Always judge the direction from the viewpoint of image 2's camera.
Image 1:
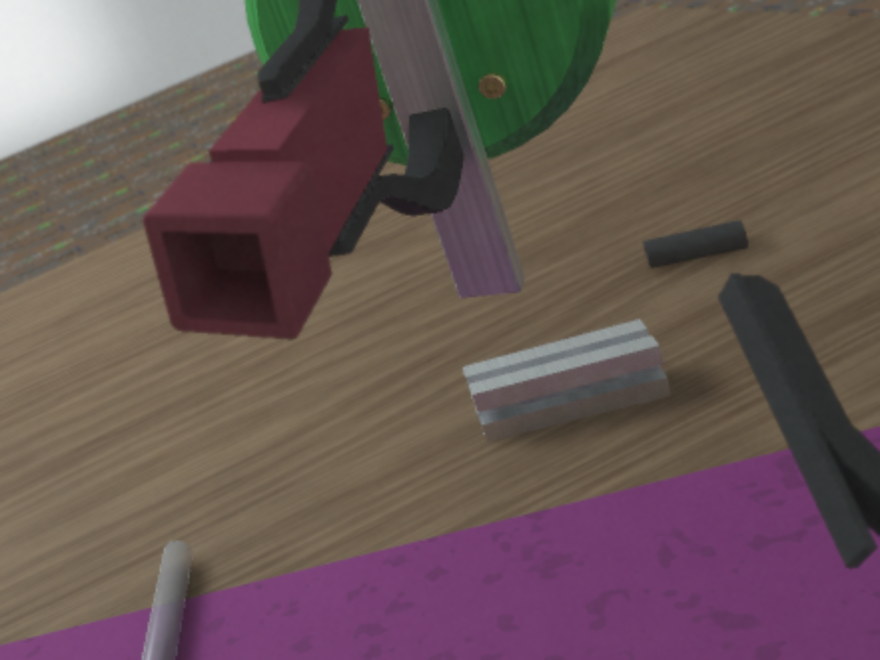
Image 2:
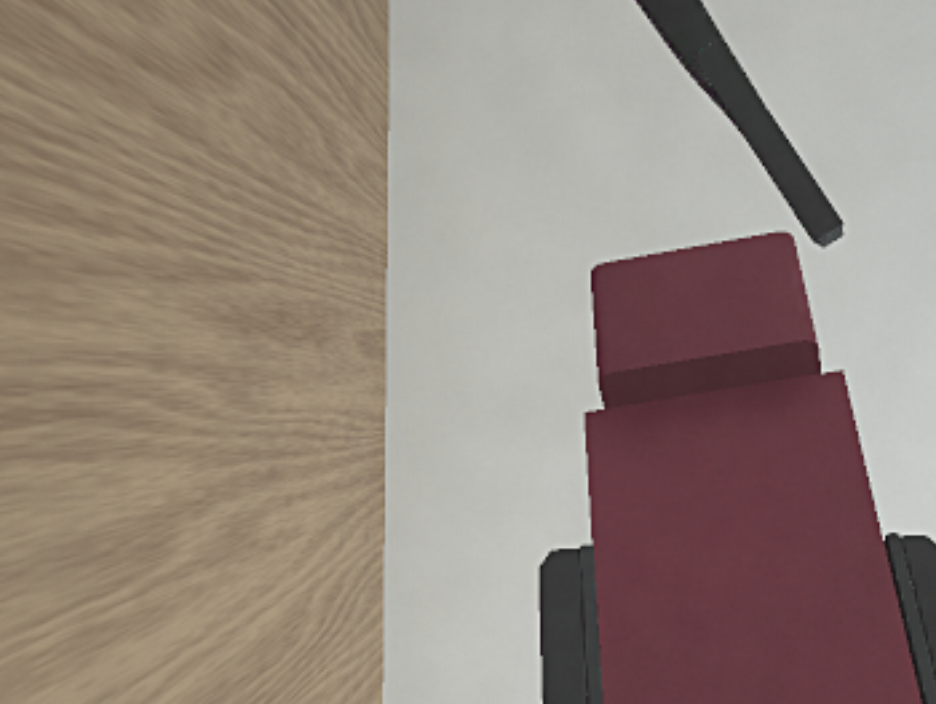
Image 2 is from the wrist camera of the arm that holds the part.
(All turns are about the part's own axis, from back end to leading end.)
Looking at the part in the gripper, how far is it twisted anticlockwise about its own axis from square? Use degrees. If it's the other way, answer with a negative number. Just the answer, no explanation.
10
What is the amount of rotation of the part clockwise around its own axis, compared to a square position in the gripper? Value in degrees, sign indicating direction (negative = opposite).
-10
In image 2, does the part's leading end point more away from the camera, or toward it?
Away
